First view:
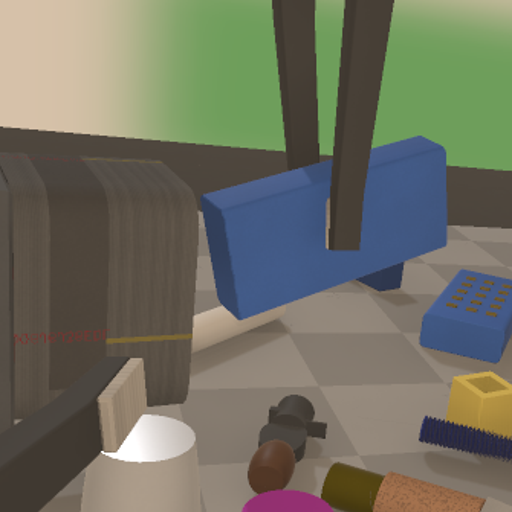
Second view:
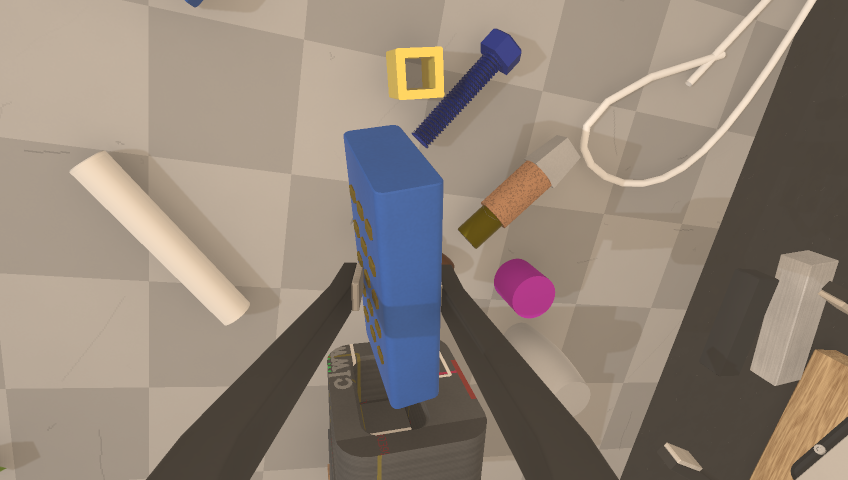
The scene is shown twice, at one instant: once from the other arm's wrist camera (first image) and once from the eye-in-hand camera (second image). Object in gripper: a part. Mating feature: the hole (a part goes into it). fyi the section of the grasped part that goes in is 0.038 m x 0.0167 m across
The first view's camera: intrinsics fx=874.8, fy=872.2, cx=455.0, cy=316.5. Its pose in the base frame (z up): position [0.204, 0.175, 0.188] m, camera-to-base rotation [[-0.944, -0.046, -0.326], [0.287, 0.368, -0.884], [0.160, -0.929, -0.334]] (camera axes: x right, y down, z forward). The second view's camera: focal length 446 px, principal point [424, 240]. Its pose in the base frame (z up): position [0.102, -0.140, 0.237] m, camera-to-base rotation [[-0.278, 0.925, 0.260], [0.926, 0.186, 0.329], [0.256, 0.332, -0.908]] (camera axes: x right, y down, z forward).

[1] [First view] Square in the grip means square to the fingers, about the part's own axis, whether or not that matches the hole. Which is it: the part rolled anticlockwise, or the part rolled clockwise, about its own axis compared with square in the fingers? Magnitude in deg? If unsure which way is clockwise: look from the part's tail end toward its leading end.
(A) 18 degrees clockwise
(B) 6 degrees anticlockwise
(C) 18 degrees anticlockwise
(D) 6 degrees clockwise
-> C
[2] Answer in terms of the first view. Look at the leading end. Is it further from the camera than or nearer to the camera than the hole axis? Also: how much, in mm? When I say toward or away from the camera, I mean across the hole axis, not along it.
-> 5.1 mm nearer
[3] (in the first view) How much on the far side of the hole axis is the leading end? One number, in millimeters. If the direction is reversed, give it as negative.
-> -5.1
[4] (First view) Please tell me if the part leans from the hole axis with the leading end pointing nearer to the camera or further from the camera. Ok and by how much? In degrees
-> 1 degree nearer
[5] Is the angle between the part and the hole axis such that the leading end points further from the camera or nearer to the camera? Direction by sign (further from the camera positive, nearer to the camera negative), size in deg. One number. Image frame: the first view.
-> -1
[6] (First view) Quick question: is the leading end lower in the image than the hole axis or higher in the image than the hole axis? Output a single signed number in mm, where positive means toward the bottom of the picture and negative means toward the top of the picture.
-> -3.3
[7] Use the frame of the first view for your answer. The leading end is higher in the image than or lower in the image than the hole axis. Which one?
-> Higher
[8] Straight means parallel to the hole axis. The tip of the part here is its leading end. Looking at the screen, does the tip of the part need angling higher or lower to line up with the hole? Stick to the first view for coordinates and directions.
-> Higher
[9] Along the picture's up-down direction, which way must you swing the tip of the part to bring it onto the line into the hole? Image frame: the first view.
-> Upward
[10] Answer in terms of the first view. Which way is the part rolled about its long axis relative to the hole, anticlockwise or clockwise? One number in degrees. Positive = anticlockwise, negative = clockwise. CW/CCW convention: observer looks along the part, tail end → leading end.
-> 5
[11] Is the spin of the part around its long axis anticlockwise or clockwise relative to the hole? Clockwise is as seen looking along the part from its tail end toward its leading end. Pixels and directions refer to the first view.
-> Anticlockwise
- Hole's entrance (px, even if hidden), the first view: [164, 271]
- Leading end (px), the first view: [220, 259]
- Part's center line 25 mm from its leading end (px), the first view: [293, 236]
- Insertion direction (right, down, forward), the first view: [-0.84, 0.05, -0.54]
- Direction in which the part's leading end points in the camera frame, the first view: [-0.79, 0.33, -0.51]
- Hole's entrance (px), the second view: [386, 388]
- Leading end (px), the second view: [400, 359]
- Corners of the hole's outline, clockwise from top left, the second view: [351, 359], [402, 353], [429, 424], [366, 434]
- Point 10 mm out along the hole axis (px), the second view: [387, 366]
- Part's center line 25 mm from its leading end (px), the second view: [397, 309]
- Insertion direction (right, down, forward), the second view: [-0.04, 0.94, 0.33]
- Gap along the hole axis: 15.4 mm
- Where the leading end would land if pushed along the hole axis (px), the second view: [399, 395]
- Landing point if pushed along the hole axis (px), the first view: [168, 260]
